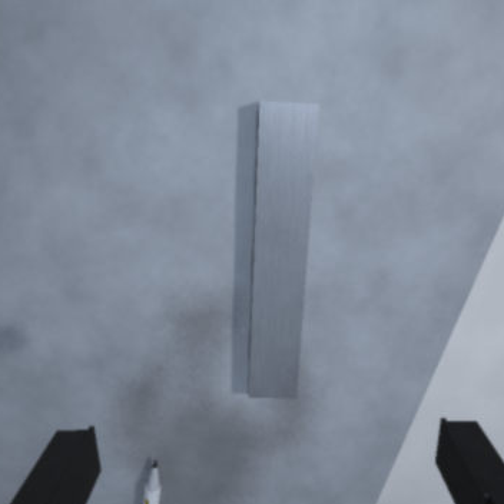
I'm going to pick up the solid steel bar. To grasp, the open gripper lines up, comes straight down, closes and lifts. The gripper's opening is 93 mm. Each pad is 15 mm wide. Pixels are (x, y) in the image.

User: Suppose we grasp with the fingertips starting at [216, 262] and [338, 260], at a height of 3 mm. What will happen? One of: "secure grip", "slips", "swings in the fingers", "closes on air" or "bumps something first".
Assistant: secure grip
